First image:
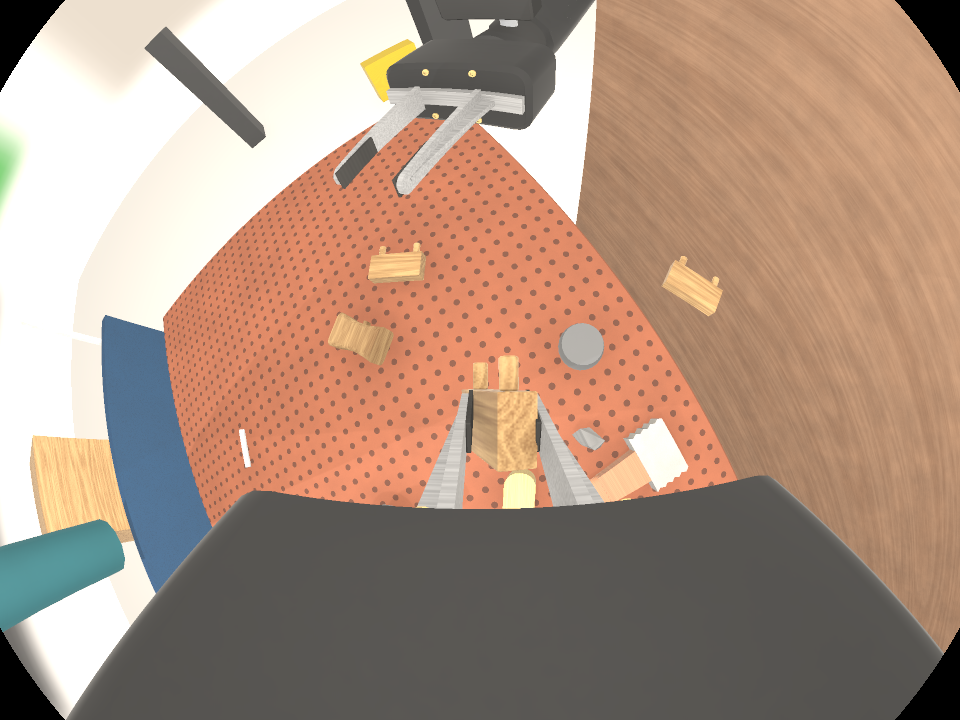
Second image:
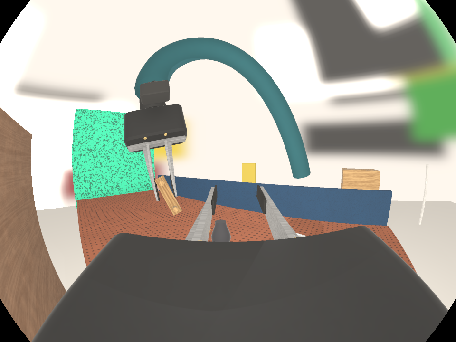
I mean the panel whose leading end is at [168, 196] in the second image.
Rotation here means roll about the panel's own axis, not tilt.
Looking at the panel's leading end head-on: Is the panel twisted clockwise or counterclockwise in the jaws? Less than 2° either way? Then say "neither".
counterclockwise
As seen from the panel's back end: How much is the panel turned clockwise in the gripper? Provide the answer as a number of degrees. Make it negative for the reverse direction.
15.3
